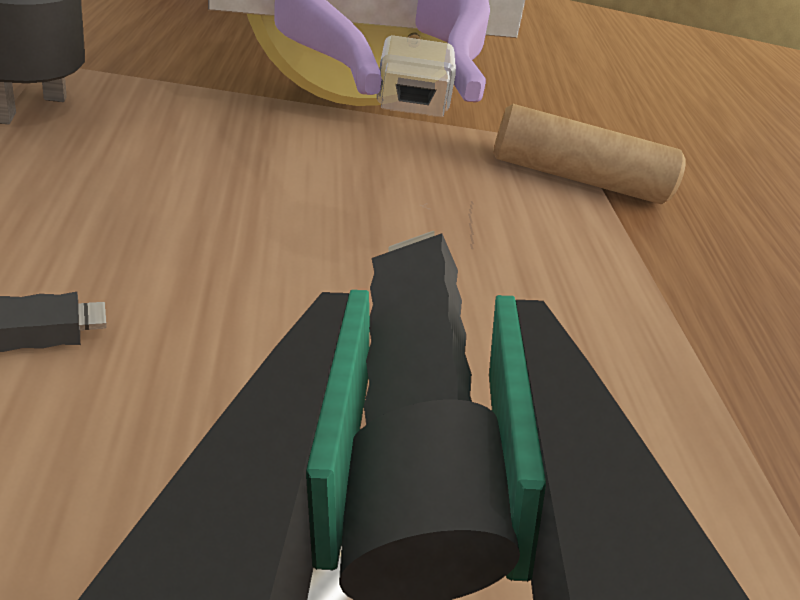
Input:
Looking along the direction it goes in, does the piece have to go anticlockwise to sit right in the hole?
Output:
No

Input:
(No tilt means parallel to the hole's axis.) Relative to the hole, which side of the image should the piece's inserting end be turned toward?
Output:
Right

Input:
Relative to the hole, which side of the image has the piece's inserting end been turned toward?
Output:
Left

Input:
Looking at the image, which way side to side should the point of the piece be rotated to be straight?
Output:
Right

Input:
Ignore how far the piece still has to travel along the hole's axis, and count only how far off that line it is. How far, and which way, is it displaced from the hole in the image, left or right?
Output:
1.4 mm right

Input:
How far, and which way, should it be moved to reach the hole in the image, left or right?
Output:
1.4 mm left
